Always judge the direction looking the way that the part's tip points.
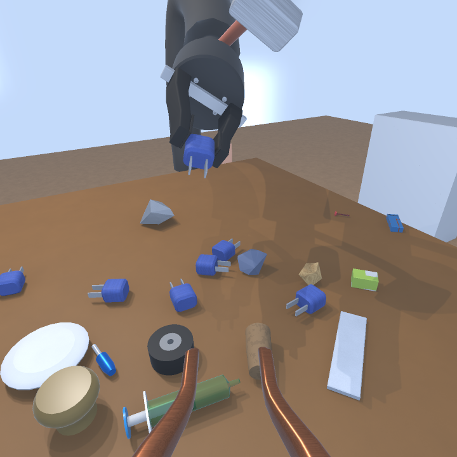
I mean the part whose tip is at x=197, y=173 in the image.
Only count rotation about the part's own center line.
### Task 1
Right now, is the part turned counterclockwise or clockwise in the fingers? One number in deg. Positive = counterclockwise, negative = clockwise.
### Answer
-19
